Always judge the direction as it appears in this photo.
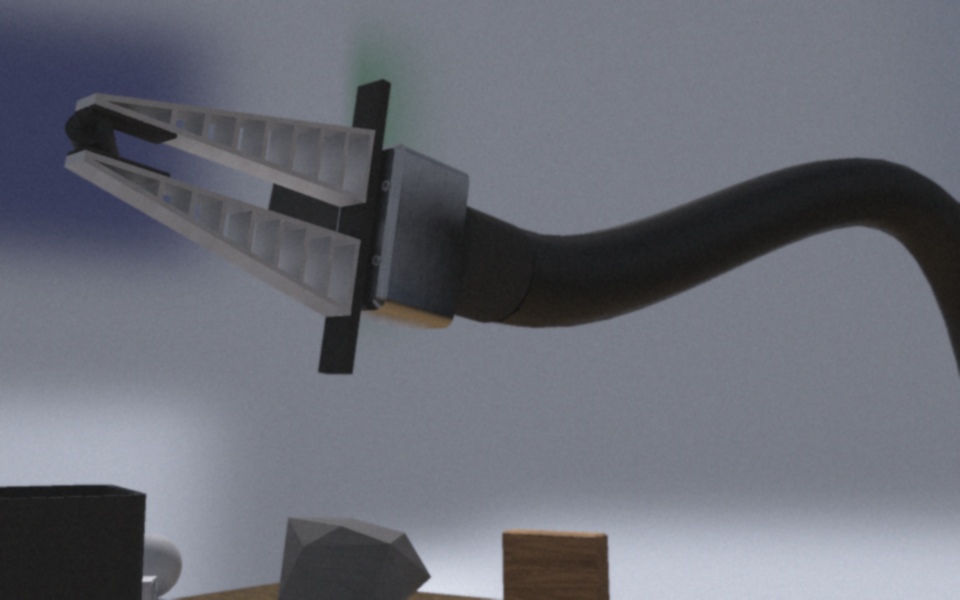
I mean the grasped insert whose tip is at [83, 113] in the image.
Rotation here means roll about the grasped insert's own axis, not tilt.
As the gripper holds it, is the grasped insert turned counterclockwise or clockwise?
Counterclockwise
